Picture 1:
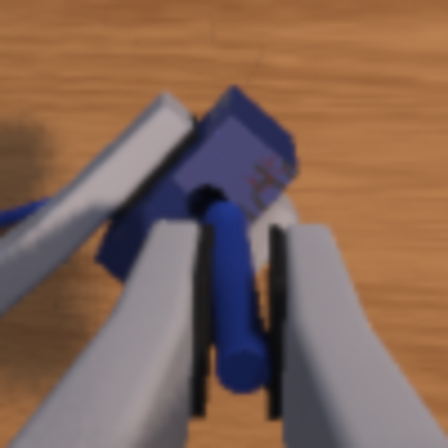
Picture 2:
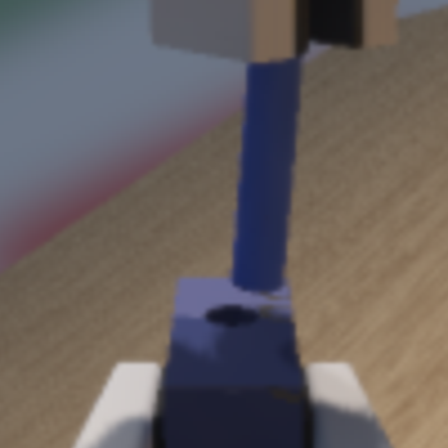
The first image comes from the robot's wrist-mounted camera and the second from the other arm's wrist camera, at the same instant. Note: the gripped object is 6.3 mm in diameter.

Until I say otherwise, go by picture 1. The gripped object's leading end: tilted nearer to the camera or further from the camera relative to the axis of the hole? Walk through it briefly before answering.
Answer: If it were straight, the gripped object would be seen about 19° from end-on
It's seen about 21° from end-on
Its back end leans 21 - 19 = 2° further from the camera, so its leading end points nearer to the camera
=> nearer
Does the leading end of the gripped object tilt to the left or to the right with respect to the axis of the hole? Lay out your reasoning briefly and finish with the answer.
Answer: Leading end at [225, 219]
30 mm back along its center line: [235, 300]
If it were straight, that would be at [219, 293]
The difference has a component of 16.2 px to the right
At about 7.83 px/mm, that's 16.2 / 7.83 = 2.1 mm
Its back end leans asin(2.1 / 30) = 4° that way, so its leading end points to the left
=> left
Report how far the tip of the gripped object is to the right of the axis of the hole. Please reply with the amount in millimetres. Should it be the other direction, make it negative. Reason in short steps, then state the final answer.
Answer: Leading end at [225, 219], hole at [207, 204]
Gap along the axis ≈ 3.6 mm
Pushed straight in, it lands at [225, 212]
Its miss has a component of 19.3 px to the right
Scale that way ≈ 6.39 px/mm
Offset = 19.3 / 6.39 = 3.0 mm
=> 3.0
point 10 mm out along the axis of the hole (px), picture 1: [204, 225]
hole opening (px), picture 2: [231, 315]
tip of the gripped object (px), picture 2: [257, 285]
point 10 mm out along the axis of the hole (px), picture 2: [231, 236]
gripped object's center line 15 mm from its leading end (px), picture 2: [267, 163]
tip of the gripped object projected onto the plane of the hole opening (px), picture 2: [257, 312]
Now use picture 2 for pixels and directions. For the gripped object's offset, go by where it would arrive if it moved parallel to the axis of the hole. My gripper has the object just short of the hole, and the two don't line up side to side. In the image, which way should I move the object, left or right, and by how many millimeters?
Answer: Left, 3.0 mm
